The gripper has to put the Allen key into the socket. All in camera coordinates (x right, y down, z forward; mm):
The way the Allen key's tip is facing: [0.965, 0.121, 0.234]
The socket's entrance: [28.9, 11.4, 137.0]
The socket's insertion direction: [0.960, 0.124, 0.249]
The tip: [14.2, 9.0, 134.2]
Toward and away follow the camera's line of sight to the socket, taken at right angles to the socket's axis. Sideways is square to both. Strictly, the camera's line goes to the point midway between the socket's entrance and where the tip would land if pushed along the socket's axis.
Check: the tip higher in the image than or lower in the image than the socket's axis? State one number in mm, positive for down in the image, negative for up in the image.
-0.5

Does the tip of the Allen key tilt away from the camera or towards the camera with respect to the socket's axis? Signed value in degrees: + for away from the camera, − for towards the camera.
-0.9

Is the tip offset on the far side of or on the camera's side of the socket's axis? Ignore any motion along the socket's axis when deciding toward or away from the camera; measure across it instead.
far side

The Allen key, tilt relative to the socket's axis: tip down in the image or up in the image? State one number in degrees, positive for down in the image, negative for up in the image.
-0.1
